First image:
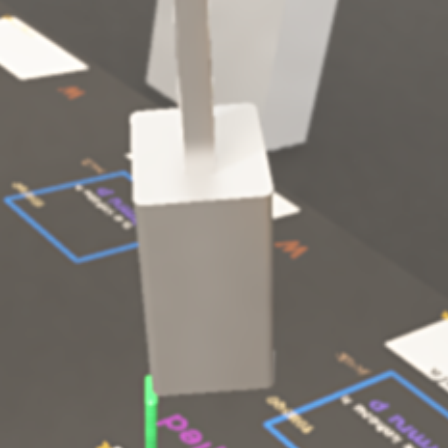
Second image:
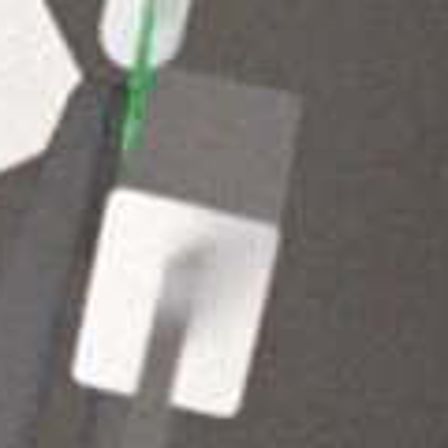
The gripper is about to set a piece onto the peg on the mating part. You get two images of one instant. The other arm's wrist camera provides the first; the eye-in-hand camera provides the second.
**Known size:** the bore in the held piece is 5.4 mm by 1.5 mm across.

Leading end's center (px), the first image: [207, 341]
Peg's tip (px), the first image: [151, 387]
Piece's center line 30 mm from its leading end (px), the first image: [193, 72]
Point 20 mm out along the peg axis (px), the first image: [152, 208]
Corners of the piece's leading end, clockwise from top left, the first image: [147, 297], [258, 289], [274, 389], [152, 398]
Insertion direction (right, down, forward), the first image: [0.00, 0.85, 0.52]
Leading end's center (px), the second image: [207, 166]
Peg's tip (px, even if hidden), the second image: [130, 167]
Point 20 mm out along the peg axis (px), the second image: [121, 257]
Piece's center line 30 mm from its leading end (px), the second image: [160, 362]
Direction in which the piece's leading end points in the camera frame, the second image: [0.14, -0.43, 0.89]
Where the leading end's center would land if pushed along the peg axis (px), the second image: [207, 150]
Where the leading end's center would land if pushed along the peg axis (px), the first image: [206, 372]
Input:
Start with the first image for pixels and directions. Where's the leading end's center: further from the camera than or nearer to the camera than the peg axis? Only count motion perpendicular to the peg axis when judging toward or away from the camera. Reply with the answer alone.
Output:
Further
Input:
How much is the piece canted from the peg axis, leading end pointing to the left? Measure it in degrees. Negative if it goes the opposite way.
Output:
-4
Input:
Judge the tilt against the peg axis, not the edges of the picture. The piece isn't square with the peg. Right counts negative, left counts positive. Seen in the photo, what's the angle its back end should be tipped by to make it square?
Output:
-4°
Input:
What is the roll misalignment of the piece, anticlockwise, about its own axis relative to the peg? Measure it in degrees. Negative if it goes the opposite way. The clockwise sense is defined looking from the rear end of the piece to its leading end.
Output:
1
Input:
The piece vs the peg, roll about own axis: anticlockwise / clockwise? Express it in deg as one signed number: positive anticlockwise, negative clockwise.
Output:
1
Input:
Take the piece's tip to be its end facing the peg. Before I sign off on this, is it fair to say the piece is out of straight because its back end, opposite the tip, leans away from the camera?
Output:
No
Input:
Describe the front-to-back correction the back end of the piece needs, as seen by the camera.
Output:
Leaning away from the camera
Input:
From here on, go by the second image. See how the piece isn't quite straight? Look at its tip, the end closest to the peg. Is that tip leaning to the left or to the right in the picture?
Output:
Right
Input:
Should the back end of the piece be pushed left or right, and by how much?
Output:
Right, 6°
